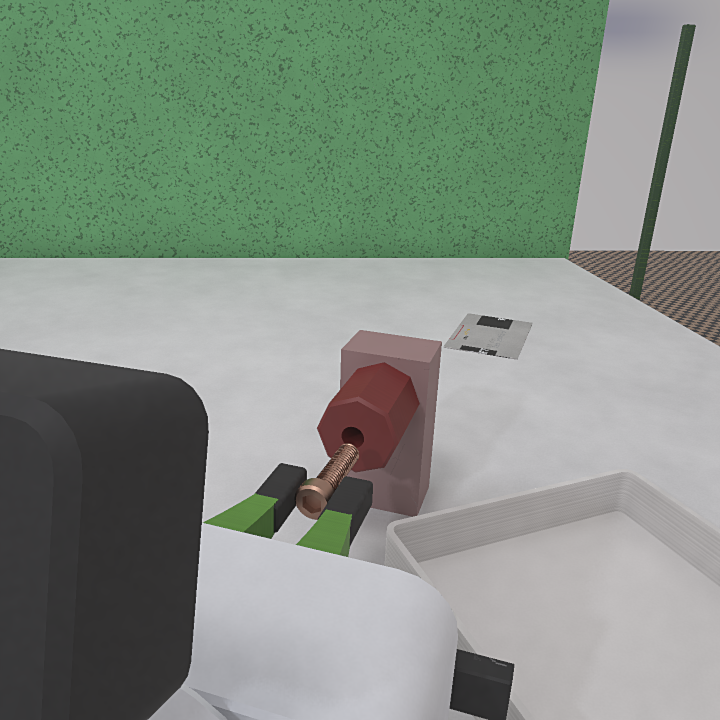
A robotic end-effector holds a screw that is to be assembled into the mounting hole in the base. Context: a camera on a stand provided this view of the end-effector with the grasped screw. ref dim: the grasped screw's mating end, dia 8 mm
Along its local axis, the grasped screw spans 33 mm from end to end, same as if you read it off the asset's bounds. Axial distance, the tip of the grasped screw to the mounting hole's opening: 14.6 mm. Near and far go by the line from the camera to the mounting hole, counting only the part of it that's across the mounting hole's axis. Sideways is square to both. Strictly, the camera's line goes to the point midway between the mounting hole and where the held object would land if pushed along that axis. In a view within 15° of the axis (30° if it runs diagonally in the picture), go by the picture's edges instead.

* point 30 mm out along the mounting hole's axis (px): (325, 478)
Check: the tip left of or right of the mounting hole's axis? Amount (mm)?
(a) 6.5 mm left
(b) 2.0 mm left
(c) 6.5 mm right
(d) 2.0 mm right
d
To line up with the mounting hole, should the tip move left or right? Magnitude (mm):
left, 2.0 mm
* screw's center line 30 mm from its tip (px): (315, 498)
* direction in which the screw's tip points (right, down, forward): [0.33, -0.35, 0.87]
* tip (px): (349, 452)
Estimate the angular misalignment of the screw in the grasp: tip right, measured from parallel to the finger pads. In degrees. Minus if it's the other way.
2
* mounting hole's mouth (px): (352, 437)
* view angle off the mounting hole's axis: 33 deg
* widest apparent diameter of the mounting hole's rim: 24 px
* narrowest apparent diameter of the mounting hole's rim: 20 px
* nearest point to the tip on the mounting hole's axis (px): (340, 456)
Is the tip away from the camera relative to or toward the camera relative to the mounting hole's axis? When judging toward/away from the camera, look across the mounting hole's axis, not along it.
toward
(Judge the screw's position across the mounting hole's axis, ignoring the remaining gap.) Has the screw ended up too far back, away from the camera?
No
